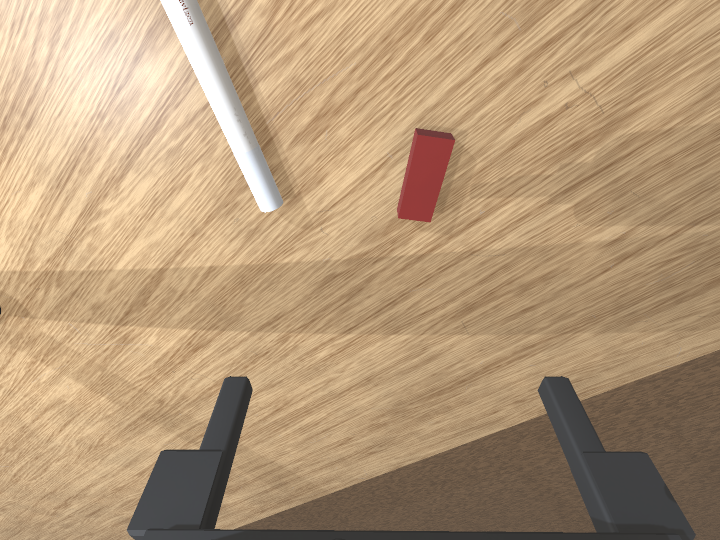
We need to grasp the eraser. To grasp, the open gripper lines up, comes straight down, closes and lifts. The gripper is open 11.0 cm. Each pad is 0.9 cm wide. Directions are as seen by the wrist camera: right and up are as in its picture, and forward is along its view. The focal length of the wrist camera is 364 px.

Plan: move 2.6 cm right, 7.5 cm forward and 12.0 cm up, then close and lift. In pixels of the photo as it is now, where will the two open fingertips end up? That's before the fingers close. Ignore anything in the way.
(334, 140) and (520, 137)

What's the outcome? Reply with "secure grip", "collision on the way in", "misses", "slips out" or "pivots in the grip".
secure grip

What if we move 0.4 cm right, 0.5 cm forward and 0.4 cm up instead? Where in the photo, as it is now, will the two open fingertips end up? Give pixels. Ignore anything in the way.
(267, 366) and (543, 365)

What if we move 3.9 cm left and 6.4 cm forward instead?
(217, 346) and (412, 345)

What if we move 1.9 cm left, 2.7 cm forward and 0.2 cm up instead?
(227, 358) and (466, 358)

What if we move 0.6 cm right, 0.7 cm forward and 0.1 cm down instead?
(273, 377) and (544, 377)
